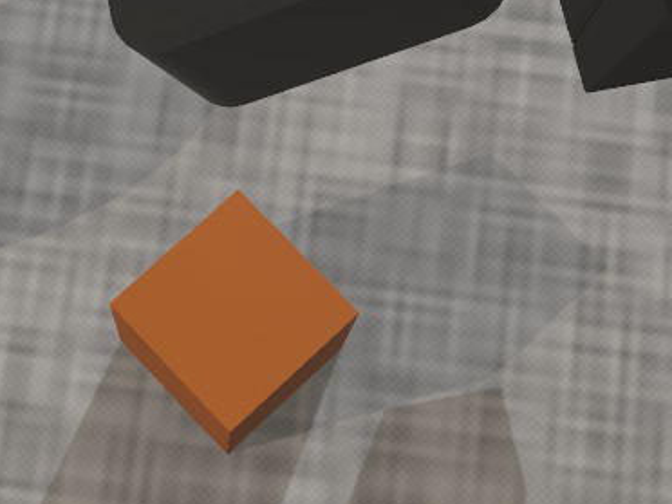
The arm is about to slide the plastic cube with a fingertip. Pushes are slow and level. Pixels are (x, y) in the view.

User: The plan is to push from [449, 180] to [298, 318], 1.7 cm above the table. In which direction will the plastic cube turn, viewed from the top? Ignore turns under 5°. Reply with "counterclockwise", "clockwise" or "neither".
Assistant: clockwise
